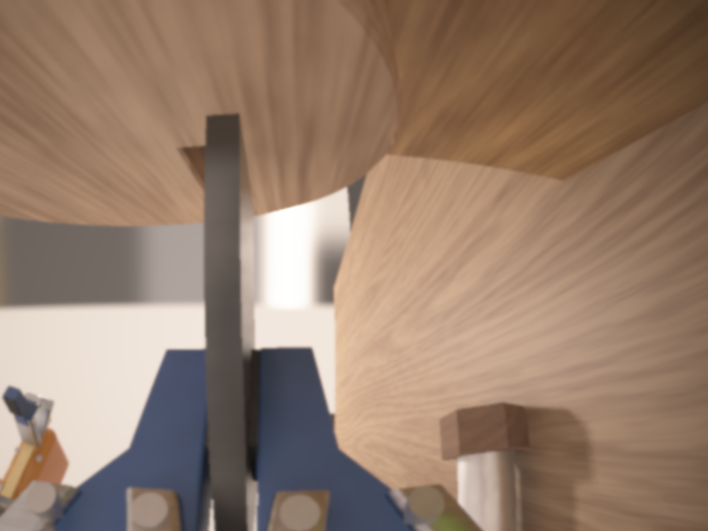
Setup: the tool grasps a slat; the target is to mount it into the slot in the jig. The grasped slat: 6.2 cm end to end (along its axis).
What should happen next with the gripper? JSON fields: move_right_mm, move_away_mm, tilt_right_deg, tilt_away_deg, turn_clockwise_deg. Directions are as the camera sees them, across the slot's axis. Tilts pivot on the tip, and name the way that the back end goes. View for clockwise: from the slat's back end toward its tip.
{"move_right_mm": -4.7, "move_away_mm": 24.5, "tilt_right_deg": -2, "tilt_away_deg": 0, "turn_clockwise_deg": -3}
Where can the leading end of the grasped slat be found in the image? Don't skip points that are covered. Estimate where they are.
(234, 165)
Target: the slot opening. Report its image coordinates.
(211, 180)
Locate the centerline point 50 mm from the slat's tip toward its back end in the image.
(240, 451)
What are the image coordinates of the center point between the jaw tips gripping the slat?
(239, 369)
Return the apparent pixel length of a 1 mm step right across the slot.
4.2
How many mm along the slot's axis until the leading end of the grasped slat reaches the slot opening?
6 mm
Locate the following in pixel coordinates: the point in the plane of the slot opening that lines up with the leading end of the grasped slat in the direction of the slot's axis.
(235, 134)
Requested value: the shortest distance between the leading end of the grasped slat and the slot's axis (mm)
25 mm
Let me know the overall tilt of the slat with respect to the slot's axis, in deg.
2°
